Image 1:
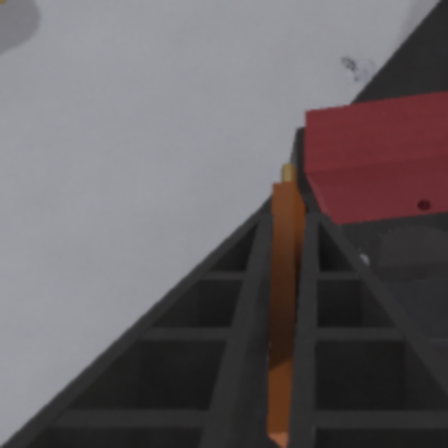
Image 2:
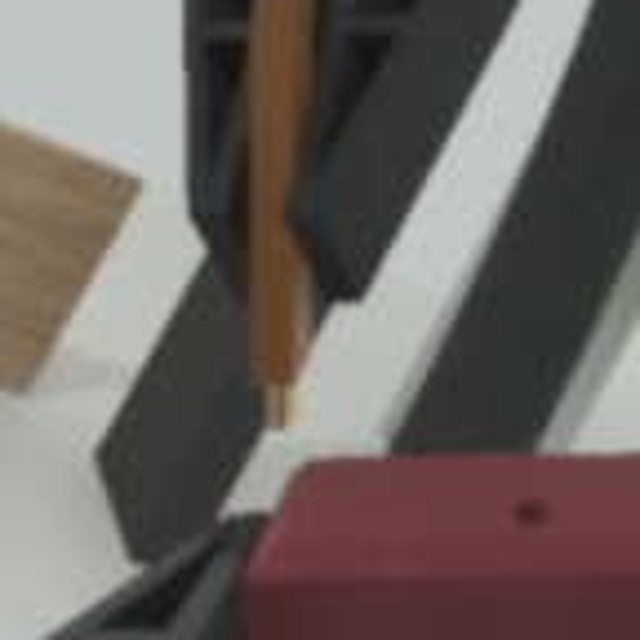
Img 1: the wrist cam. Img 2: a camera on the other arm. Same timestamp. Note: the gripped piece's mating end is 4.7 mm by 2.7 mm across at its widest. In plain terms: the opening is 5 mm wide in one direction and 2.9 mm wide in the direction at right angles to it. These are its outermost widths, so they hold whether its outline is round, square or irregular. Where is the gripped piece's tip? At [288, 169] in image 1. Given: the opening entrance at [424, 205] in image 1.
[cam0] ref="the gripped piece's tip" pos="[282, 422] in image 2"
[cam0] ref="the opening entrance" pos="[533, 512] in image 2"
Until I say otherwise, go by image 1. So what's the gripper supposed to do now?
Shift the gripped piece 25.4 mm right and 18.6 mm to the far side. Then push it straight in.
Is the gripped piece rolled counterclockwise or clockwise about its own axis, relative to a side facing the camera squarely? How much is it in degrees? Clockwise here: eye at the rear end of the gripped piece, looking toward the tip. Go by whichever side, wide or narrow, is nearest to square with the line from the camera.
Hard to tell from this view: probably between 9.0° clockwise and 31.0° counterclockwise. A closer look or another angle would help.
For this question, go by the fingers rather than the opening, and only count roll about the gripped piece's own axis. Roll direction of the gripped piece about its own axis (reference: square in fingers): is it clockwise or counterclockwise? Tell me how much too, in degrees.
Hard to tell from this view: probably between 7.0° clockwise and 33.0° counterclockwise. A closer look or another angle would help.
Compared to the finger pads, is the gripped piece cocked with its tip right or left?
left
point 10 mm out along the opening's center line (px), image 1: [432, 256]
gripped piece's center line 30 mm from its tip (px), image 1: [289, 355]
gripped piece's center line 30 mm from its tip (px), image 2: [283, 103]
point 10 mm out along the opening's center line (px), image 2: [533, 386]
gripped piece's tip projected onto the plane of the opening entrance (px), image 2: [282, 424]
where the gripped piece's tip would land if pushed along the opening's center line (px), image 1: [288, 168]
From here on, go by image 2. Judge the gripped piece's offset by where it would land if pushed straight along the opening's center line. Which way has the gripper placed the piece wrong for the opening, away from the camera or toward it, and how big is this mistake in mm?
Away from the camera, 23.2 mm.
